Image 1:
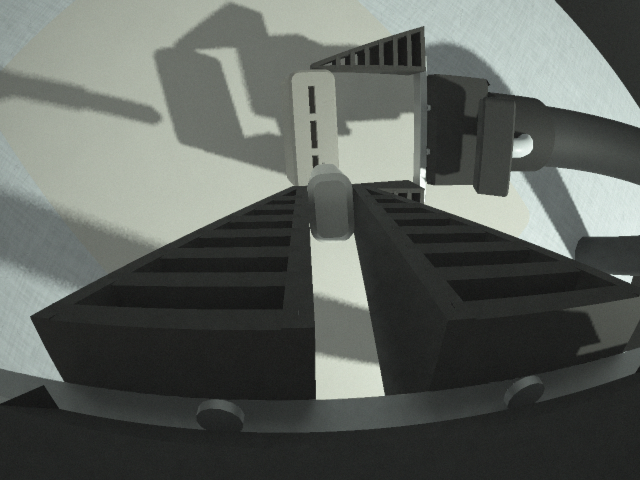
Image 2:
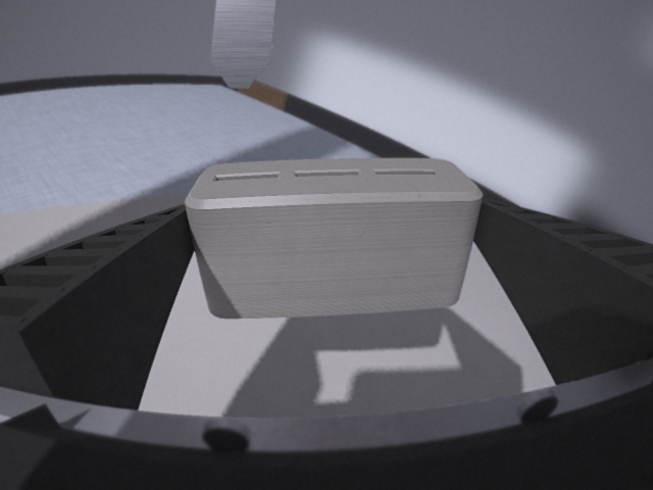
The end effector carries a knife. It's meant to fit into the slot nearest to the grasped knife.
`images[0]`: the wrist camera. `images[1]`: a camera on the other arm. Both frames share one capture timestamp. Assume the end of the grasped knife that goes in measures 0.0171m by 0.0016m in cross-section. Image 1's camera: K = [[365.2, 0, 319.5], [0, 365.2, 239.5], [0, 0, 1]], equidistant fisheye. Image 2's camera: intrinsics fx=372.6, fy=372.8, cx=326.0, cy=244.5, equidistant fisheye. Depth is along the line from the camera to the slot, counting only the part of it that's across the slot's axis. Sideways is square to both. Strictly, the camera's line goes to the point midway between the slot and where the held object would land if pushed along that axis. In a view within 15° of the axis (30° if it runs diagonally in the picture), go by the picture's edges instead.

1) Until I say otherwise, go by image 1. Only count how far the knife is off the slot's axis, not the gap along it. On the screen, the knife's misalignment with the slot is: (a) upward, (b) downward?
(b) downward
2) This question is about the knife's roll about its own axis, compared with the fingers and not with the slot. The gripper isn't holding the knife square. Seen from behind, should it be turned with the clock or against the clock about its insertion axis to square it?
It should be turned with the clock.
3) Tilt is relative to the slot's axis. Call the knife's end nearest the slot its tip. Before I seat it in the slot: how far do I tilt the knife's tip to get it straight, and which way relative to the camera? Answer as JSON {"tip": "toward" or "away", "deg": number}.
{"tip": "toward", "deg": 14}
